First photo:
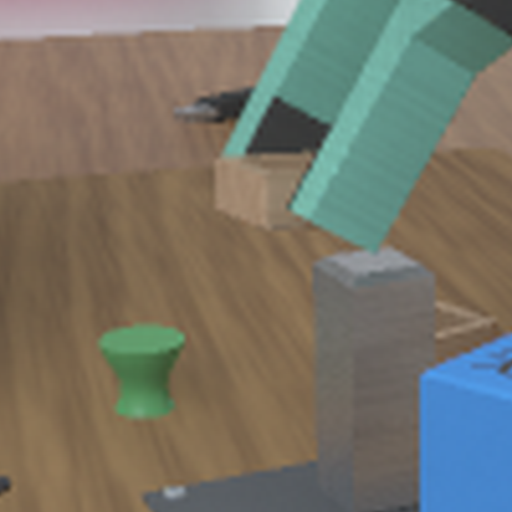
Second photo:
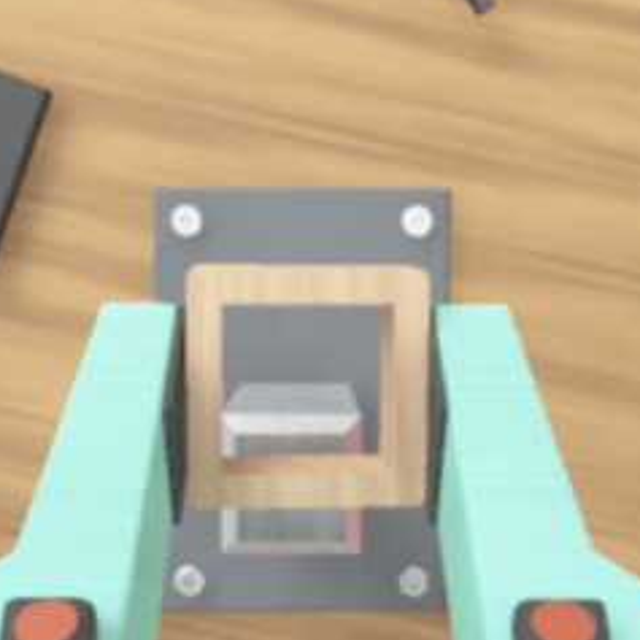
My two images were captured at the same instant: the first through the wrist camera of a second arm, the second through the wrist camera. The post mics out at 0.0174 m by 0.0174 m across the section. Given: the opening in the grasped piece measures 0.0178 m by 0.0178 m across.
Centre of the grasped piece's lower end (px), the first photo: (300, 215)
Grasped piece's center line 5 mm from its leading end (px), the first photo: (300, 188)
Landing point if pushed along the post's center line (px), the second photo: (302, 370)
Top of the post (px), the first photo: (373, 260)
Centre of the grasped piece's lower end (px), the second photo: (302, 377)
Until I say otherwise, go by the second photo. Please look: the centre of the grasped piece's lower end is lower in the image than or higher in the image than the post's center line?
Higher
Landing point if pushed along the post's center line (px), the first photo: (301, 268)
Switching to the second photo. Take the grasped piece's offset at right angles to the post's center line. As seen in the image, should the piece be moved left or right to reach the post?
Left
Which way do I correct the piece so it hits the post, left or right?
left
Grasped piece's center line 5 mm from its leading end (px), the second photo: (305, 383)
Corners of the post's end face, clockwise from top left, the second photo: (235, 432), (345, 432), (345, 541), (235, 541)
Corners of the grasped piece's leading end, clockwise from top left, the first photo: (213, 209), (332, 200), (390, 221), (264, 231)
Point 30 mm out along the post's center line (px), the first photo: (371, 105)
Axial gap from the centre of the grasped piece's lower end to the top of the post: 10 mm
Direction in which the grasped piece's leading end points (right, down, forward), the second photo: [-0.07, -0.14, 0.99]
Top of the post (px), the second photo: (290, 487)
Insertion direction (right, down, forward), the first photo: [0.03, 0.95, 0.32]
